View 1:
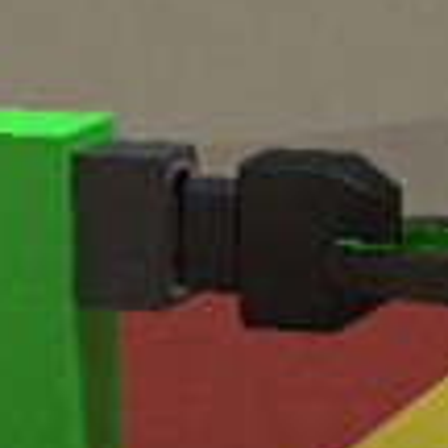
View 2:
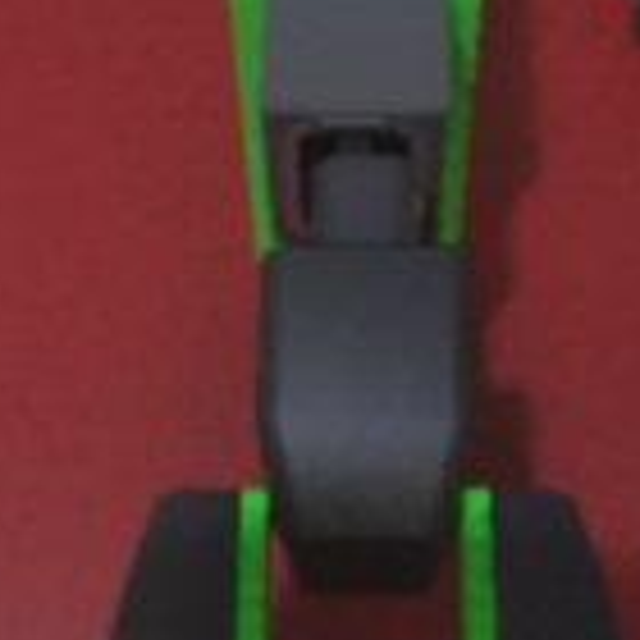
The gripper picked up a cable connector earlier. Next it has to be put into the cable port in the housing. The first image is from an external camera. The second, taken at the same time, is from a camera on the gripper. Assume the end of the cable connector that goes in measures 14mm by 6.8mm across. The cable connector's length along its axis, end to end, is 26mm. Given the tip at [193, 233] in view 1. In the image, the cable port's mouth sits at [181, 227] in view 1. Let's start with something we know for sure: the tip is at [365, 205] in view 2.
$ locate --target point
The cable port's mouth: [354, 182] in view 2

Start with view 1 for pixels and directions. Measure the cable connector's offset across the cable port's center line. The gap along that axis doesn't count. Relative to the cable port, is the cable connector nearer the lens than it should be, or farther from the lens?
Farther

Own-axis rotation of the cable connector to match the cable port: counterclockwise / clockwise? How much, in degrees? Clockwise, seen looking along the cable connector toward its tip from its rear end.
0 degrees
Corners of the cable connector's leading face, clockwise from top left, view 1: [182, 182], [202, 173], [204, 284], [184, 294]
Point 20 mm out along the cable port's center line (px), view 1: [334, 236]
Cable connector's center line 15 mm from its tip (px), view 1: [308, 240]
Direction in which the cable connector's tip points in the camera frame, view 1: [-0.91, 0.00, 0.41]
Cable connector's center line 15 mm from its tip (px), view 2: [365, 408]
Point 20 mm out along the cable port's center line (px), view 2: [353, 457]
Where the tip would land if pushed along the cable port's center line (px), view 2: [365, 188]
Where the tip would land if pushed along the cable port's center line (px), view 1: [183, 233]
